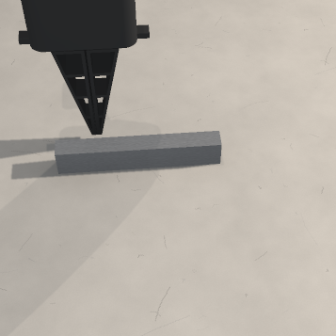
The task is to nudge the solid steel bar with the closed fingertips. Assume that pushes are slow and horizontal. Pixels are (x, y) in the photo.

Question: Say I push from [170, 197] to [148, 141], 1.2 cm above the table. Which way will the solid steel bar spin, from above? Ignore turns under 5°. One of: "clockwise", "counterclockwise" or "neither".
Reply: counterclockwise
